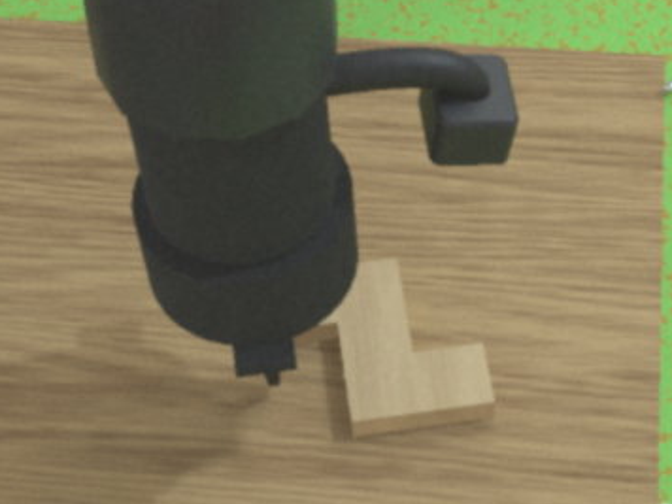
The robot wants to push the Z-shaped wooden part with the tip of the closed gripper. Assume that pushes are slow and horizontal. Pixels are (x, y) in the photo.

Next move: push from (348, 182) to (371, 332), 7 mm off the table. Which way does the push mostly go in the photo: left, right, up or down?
down

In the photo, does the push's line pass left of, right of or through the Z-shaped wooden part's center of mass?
Through it

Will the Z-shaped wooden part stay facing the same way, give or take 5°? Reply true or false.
true
